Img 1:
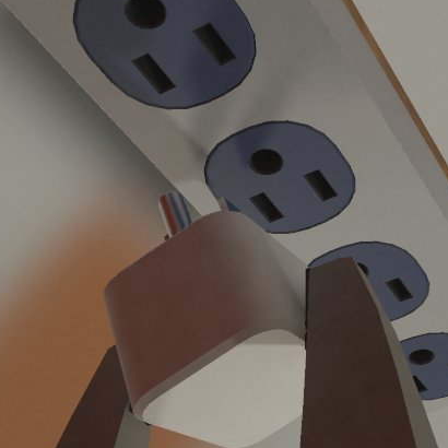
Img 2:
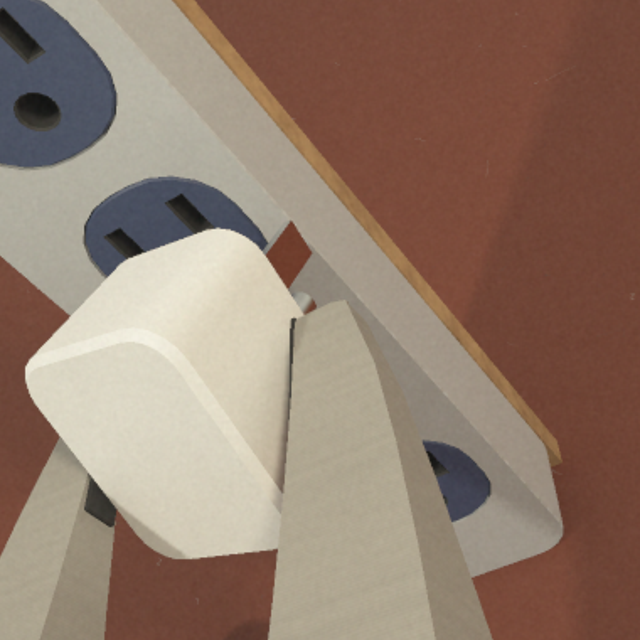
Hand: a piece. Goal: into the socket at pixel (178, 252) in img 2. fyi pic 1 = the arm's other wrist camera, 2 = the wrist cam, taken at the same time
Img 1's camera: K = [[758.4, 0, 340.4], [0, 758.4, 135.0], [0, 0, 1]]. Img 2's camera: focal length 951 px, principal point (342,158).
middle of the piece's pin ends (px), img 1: (187,211)
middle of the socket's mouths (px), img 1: (280,180)
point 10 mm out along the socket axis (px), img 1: (280,217)
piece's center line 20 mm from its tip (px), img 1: (218,294)
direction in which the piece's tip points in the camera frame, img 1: [-0.40, -0.68, 0.62]
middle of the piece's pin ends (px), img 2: (284,273)
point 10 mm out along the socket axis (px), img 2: (170,294)
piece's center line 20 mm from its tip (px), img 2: (227,355)
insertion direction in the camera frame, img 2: [-0.01, -0.59, 0.81]
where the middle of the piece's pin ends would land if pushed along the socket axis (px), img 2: (286,242)
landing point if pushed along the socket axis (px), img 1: (191,184)

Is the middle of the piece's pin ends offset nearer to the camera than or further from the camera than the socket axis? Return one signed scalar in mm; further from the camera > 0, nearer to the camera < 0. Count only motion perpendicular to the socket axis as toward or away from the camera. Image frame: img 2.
-4.8

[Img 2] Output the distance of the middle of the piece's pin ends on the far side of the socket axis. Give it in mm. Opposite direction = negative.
-4.8

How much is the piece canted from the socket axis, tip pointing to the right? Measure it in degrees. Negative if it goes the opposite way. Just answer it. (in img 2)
22

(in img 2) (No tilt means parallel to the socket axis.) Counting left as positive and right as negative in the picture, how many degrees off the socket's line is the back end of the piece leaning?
22°

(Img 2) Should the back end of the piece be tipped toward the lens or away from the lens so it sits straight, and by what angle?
Away from the lens, 2°

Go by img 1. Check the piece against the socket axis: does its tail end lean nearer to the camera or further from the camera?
further
